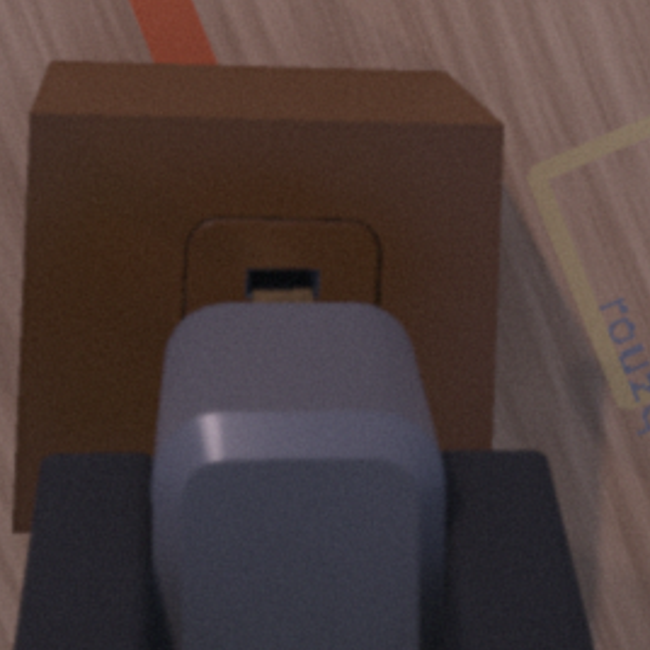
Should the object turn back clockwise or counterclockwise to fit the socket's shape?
clockwise
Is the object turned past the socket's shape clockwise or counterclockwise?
counterclockwise
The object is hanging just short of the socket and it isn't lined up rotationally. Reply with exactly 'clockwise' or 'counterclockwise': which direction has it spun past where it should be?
counterclockwise
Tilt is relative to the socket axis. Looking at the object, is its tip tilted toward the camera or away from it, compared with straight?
toward
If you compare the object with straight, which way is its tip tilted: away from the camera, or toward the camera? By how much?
Toward the camera, 4 degrees
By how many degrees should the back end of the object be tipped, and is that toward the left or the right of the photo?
5°, toward the right.
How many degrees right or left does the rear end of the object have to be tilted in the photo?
5° right.
